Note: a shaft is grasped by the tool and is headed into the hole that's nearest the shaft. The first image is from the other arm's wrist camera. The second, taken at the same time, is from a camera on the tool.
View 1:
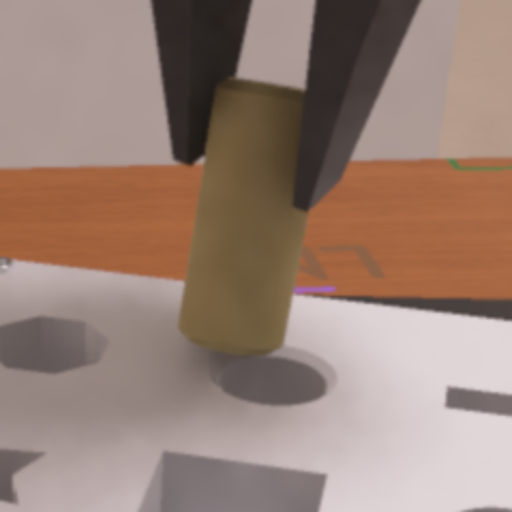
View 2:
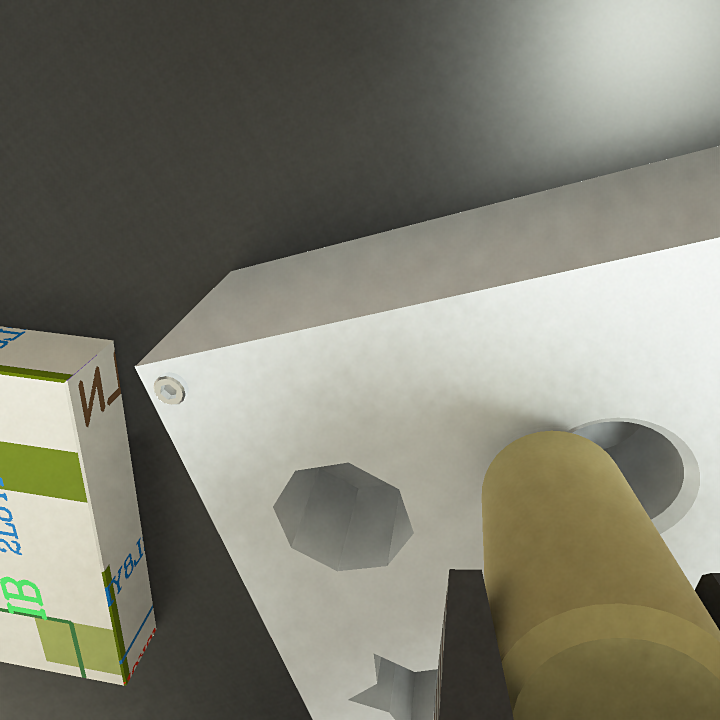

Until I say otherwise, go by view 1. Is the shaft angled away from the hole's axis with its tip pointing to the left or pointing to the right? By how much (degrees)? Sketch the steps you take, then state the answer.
Tip at (229, 343)
50 mm back along its center line: (270, 108)
If it were straight, that would be at (244, 117)
The difference has a component of 24.7 px to the right
At about 4.94 px/mm, that's 24.7 / 4.94 = 5.0 mm
Its rear end leans asin(5.0 / 50) = 6° that way, so its tip points to the left
=> Left, 6°

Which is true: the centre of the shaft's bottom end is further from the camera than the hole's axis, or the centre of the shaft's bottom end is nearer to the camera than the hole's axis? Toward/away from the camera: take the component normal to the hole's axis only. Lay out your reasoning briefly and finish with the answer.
View 1: tip at (229, 343), hole at (273, 373)
View 2: tip at (550, 492), hole at (613, 485)
Let g be the gap along the axis, d the offset away from view 1's camera, and s the offset to the right in view 1
s ≈ -10.0 mm
In view 1 it looks 5.8 mm out along the axis: 0.88 g + 0.47 d + 0.01 s = 5.8
In view 2 it looks -0.8 mm out along the axis: 0.63 g - 0.77 d - 0.02 s = -0.8
Solving: g = 4.2 mm, d = 4.7 mm
=> Further

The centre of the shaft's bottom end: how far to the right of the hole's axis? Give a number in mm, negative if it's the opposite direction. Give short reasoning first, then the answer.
Tip at (229, 343), hole at (273, 373)
Gap along the axis ≈ 4.1 mm
Pushed straight in, it lands at (228, 360)
Its miss has a component of 45.8 px to the left
Scale that way ≈ 4.57 px/mm
Offset = 45.8 / 4.57 = 10.0 mm
=> -10.0

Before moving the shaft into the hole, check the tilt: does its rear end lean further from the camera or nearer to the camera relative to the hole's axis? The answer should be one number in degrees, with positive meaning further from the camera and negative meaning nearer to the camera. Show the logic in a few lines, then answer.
If it were straight, the shaft would be seen about 63° from end-on
It's seen about 78° from end-on
Its rear end leans 78 - 63 = 15° further from the camera, so its tip points nearer to the camera
=> 15

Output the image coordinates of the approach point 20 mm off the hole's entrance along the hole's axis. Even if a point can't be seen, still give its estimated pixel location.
(280, 289)

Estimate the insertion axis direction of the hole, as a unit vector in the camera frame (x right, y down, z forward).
[-0.04, 0.82, 0.57]

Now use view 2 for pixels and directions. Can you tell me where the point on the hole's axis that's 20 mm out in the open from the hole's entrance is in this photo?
(638, 570)

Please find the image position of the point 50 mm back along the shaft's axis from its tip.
(613, 699)

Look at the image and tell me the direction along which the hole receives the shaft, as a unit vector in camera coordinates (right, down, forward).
[0.16, -0.46, 0.87]

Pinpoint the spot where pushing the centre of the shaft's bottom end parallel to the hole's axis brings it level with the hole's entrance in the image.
(548, 477)

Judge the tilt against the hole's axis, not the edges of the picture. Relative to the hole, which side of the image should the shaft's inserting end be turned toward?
Right

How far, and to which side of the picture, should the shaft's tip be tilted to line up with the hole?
4° to the right
